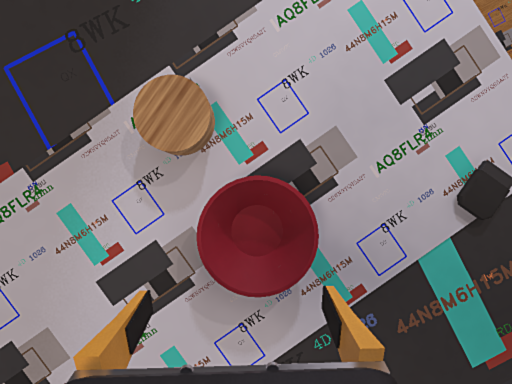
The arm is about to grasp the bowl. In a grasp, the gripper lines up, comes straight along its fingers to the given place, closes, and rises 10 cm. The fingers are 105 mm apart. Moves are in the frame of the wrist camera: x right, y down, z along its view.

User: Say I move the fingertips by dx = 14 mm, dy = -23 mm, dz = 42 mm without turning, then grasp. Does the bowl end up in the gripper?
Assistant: No.
